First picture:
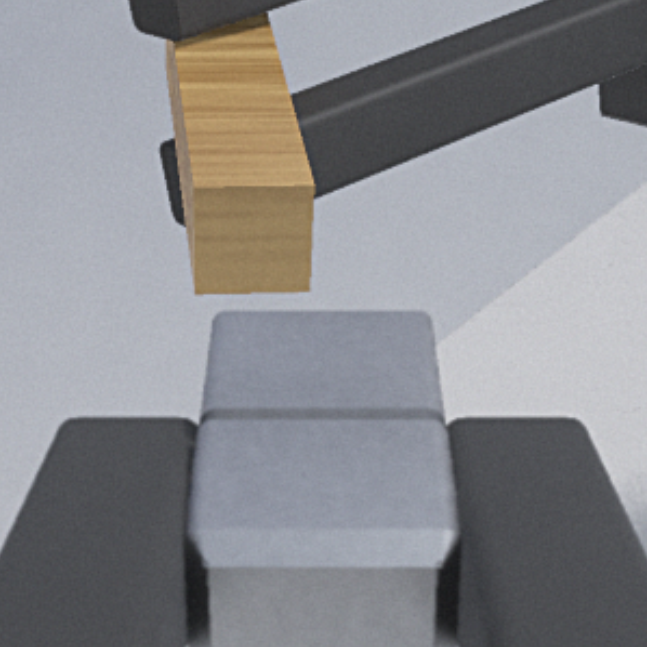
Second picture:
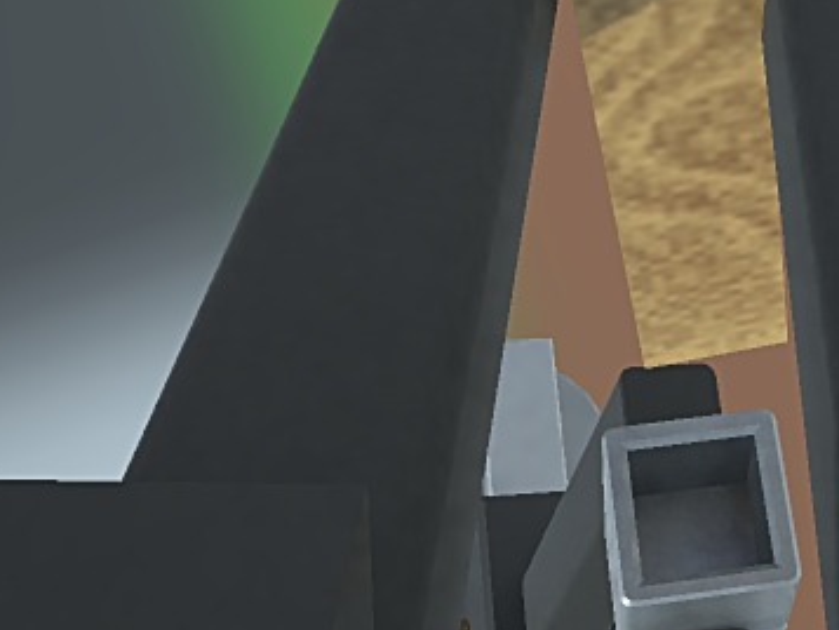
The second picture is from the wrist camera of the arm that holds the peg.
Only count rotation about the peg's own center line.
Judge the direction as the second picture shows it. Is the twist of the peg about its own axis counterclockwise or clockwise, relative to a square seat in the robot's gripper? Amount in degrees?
10 degrees counterclockwise
